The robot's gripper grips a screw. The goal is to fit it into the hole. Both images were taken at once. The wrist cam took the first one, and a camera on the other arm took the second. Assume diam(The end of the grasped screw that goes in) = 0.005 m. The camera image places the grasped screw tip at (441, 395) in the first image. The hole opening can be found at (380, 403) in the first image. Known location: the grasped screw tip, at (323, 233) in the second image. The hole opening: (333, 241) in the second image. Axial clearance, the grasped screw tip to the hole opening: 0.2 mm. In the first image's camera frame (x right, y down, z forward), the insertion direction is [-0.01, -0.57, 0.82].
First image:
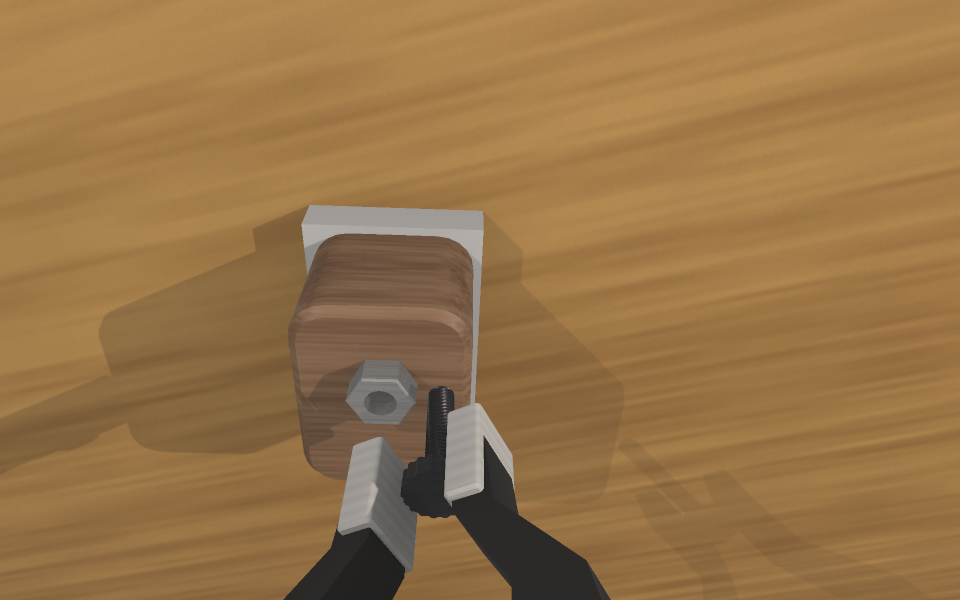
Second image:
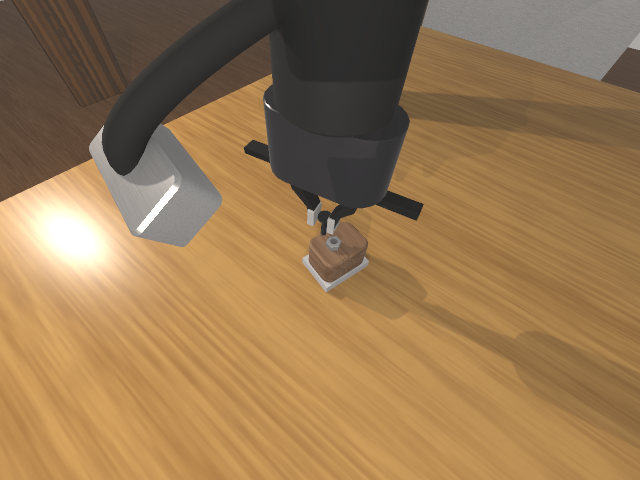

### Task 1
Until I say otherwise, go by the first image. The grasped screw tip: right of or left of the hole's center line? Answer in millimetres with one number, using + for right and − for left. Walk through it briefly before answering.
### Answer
Tip at (441, 395), hole at (380, 403)
Gap along the axis ≈ 0.2 mm
Pushed straight in, it lands at (441, 394)
Its miss has a component of 59.7 px right
Scale that way ≈ 5.36 px/mm
Offset = 59.7 / 5.36 = 11.1 mm
Answer: 11.1
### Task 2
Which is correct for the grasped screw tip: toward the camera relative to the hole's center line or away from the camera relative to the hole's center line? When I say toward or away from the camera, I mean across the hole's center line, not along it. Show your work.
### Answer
The first image: tip at (441, 395), hole at (380, 403)
The second image: tip at (323, 233), hole at (333, 241)
Let g be the gap along the axis, d the offset away from the first image's camera, and s the offset to the right in the first image
s ≈ 11.1 mm
In the first image it looks -3.1 mm out along the axis: 0.69 g + 0.73 d - 0.04 s = -3.1
In the second image it looks -10.0 mm across the axis (right is positive): 0.78 d - 0.63 s = -10.0
Solving: g = 0.2 mm, d = -3.9 mm
Answer: Toward
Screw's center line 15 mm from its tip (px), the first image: (439, 456)
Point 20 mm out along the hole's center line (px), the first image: (366, 486)
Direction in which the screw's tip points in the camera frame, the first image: [-0.02, -0.58, 0.81]
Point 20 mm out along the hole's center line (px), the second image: (336, 226)
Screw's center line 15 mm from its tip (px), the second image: (324, 222)
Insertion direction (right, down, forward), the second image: [-0.05, 0.59, 0.81]
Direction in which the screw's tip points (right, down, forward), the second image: [-0.06, 0.61, 0.79]
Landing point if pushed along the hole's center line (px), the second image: (323, 233)
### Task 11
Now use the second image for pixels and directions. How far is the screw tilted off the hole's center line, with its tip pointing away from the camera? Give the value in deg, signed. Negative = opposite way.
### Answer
-1
